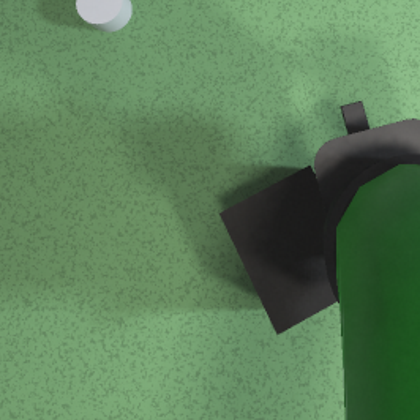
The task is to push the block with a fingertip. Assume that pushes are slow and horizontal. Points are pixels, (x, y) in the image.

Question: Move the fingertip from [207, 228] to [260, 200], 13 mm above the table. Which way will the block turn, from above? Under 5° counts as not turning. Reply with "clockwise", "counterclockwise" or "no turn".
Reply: clockwise
